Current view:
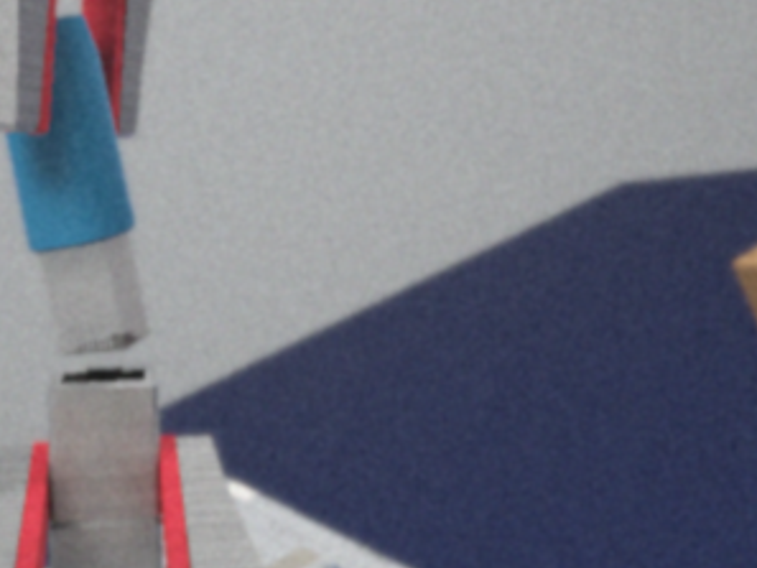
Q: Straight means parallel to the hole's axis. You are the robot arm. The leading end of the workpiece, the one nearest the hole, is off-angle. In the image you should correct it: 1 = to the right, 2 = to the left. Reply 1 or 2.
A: 2

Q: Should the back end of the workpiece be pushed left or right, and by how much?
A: Right, 11.6°
